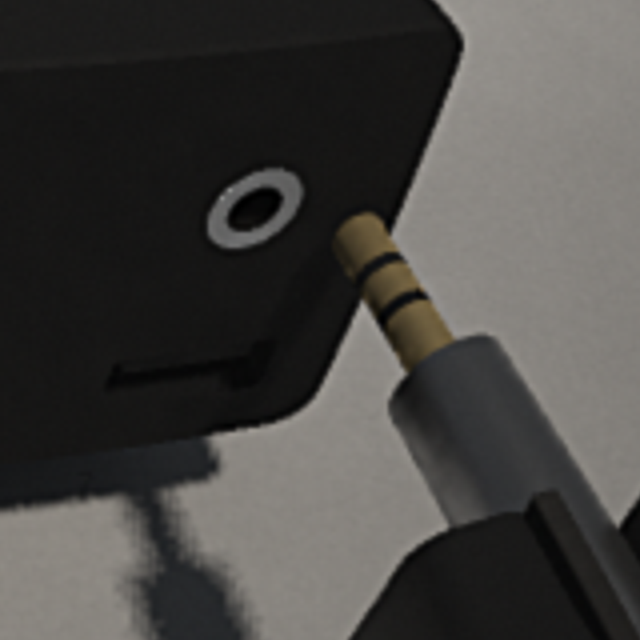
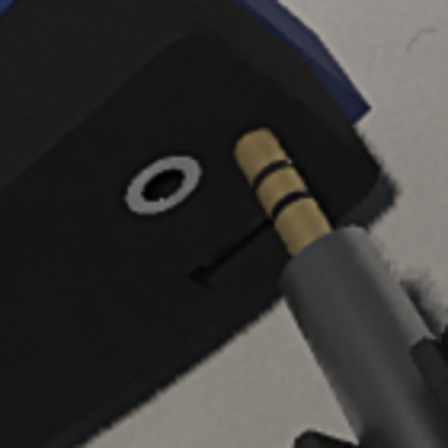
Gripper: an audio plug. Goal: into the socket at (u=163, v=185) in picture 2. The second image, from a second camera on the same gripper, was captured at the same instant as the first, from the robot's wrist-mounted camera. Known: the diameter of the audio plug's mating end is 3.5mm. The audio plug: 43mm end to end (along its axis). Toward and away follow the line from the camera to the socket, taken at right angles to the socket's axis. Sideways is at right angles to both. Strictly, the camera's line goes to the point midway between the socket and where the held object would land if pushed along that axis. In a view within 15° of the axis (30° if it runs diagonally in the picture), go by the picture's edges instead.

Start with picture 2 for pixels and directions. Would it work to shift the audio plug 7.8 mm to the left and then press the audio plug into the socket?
Yes. It's already straight, so go ahead.
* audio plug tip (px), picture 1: x=352, y=229
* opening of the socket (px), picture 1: x=254, y=209
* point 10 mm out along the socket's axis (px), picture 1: x=316, y=318
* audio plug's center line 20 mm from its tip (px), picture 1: x=488, y=453
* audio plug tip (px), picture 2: x=251, y=141
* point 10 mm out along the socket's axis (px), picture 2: x=207, y=272
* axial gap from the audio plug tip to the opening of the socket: 1.1 mm
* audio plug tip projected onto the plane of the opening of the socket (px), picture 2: x=246, y=133
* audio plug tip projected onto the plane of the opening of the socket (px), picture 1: x=346, y=218
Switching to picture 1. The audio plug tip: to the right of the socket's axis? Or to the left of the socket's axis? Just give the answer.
right
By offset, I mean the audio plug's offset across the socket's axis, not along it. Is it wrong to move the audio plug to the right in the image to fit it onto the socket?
Yes
